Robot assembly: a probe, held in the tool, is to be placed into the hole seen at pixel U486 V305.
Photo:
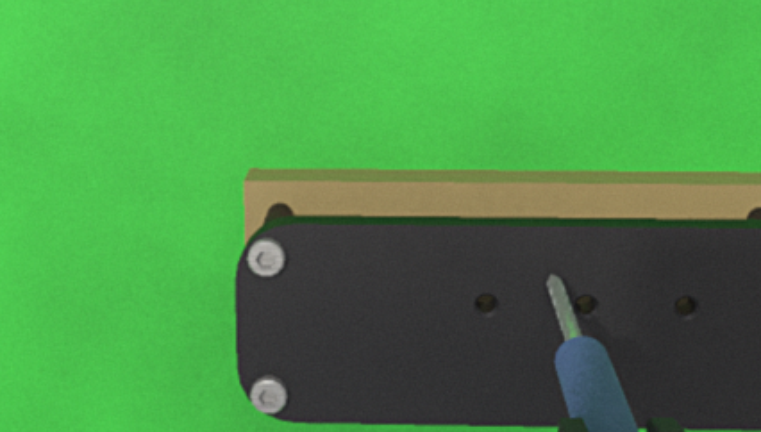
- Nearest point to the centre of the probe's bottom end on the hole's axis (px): (486, 305)
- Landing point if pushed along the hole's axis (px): (551, 274)

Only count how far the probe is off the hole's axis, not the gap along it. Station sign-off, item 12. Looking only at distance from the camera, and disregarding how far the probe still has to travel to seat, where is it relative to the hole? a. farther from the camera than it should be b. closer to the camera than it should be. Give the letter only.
b

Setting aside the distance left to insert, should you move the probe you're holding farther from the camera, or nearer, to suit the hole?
Farther
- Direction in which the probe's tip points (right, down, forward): [0.04, -0.16, 0.99]

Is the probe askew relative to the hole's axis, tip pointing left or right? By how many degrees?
0 degrees
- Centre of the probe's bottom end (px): (551, 274)
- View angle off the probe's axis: 23 degrees
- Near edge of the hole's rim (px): (484, 296)

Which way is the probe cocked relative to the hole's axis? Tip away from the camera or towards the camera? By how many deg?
0 degrees

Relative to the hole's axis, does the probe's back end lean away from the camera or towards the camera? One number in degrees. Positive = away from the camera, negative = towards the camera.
0

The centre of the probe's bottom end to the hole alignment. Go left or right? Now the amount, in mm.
Left, 11.6 mm
